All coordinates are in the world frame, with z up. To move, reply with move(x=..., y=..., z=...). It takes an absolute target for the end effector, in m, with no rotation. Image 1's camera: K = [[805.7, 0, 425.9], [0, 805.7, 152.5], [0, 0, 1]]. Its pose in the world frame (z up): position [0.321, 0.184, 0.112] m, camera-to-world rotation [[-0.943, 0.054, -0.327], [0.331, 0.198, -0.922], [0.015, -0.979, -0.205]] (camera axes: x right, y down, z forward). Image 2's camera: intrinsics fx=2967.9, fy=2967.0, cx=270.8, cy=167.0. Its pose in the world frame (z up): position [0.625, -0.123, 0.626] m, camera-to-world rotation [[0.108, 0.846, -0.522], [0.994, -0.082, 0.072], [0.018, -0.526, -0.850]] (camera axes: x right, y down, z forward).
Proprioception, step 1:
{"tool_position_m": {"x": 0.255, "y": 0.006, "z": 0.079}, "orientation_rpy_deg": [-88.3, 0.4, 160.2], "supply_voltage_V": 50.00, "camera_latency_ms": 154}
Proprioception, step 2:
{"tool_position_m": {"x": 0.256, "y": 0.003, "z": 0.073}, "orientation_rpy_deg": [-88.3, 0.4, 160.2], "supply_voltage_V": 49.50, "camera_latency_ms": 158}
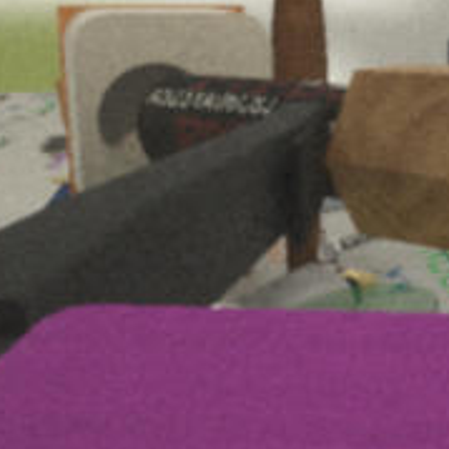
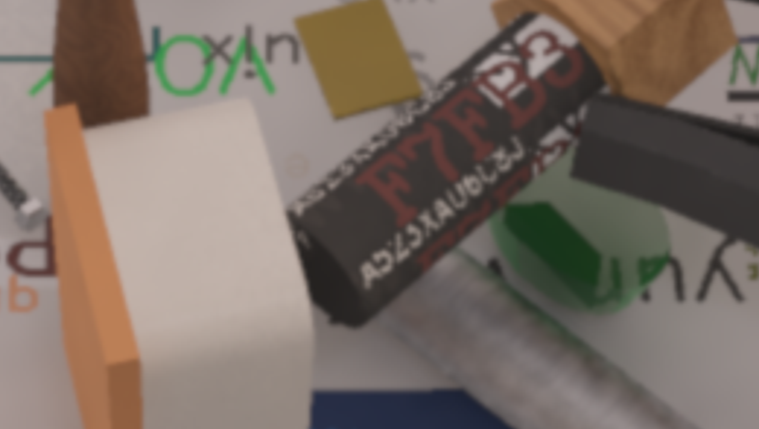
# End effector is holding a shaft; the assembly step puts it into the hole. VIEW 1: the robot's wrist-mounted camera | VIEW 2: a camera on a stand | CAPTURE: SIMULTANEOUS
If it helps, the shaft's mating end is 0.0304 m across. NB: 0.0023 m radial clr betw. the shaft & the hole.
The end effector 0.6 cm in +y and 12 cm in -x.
move(x=0.136, y=0.009, z=0.073)
